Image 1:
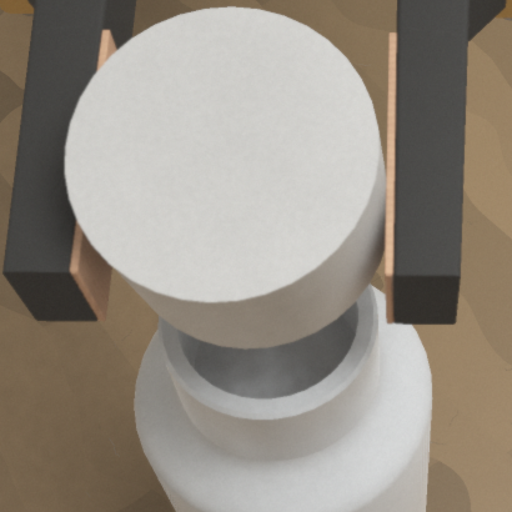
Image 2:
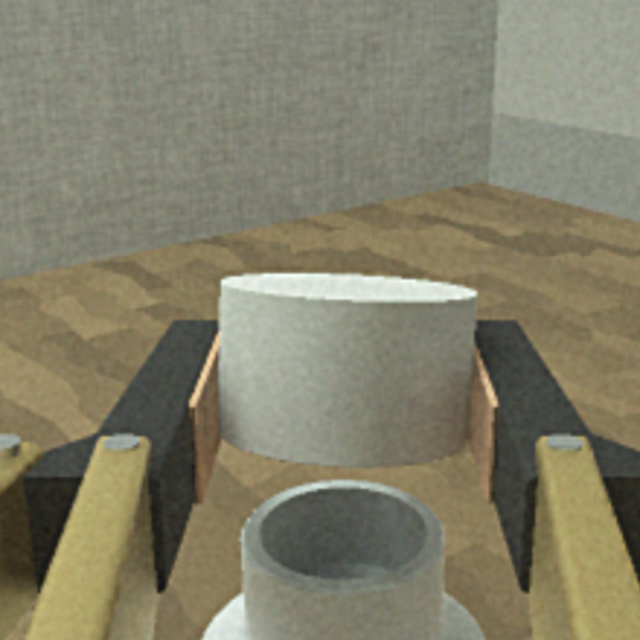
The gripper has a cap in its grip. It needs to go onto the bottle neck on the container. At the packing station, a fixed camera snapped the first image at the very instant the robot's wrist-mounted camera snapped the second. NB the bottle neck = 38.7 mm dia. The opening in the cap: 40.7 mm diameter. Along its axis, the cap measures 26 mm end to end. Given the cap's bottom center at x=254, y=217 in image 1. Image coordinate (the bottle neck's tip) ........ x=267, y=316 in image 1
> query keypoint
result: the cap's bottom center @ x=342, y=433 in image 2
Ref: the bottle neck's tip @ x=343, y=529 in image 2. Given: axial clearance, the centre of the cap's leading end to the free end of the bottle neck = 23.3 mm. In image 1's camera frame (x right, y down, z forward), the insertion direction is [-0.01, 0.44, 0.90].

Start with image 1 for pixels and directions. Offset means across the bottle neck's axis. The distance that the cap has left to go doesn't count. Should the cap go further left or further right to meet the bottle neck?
left
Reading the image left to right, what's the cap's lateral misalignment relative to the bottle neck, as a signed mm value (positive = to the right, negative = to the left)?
+1.3 mm
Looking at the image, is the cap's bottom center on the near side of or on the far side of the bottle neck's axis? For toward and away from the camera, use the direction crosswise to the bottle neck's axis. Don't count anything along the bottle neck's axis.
far side
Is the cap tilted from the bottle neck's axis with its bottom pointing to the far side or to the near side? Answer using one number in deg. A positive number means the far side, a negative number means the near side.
12
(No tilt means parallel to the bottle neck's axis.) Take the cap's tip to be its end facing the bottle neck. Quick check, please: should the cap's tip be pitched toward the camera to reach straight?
Yes
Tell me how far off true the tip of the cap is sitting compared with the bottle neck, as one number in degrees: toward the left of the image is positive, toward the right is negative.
-6°
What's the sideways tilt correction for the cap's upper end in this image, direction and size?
Right, 6°
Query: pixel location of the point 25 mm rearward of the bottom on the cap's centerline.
x=222, y=152
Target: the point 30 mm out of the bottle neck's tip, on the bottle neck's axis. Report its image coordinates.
x=247, y=220
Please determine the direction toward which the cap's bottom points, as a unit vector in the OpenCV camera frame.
[0.04, 0.22, 0.97]
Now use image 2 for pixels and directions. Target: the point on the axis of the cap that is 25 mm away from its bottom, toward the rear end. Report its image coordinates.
x=349, y=290
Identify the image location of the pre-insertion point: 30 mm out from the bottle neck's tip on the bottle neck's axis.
x=342, y=385
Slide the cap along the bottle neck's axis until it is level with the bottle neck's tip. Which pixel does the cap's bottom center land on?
x=342, y=545
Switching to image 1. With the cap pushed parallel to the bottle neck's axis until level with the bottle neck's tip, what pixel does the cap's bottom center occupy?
x=269, y=291
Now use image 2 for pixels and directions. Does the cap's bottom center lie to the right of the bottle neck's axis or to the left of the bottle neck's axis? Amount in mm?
0.0 mm
